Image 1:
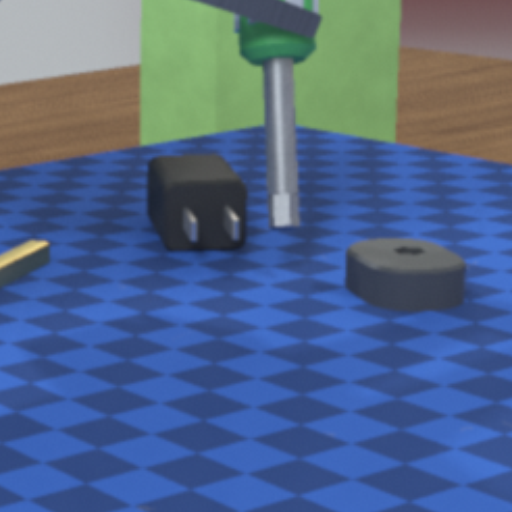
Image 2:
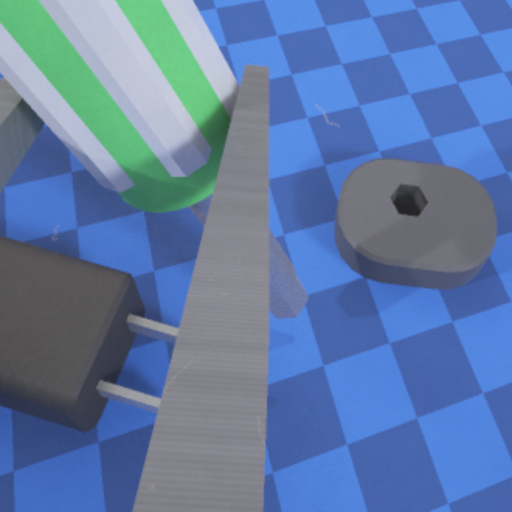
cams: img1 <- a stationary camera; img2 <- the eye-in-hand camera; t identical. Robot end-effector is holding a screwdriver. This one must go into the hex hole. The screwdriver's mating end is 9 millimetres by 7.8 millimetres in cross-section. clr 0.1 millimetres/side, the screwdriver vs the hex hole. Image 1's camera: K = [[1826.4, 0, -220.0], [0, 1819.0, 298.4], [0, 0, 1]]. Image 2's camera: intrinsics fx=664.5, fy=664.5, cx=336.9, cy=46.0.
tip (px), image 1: (284, 228)
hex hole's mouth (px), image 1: (409, 250)
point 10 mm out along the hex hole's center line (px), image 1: (411, 217)
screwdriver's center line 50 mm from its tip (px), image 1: (277, 65)
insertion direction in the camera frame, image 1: [0.05, 0.96, 0.27]
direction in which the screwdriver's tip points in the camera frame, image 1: [0.01, 1.00, -0.09]
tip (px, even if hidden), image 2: (289, 300)
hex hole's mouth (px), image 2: (409, 200)
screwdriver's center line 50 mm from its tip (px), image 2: (193, 163)
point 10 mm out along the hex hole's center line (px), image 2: (416, 179)
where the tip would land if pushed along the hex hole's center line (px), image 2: (288, 305)
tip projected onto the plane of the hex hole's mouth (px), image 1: (283, 237)
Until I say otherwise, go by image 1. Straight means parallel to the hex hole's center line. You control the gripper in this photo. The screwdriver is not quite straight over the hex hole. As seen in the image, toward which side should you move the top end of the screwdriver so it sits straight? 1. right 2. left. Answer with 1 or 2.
1
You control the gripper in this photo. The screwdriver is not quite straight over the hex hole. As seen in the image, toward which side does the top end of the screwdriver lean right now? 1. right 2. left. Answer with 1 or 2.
2
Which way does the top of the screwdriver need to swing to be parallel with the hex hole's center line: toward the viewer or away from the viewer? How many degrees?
toward, 20.3°
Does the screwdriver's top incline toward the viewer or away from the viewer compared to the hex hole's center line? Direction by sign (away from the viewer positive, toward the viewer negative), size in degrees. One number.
+20.3
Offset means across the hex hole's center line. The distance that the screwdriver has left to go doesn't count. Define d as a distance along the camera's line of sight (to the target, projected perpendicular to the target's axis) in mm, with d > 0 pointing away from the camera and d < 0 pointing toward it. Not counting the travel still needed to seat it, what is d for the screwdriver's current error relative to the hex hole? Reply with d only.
12.8
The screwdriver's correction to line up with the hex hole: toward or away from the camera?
Toward
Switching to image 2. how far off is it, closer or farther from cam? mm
closer, 31.9 mm
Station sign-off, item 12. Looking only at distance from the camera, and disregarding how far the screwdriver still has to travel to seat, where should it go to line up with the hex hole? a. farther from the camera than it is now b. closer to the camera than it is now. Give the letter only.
a
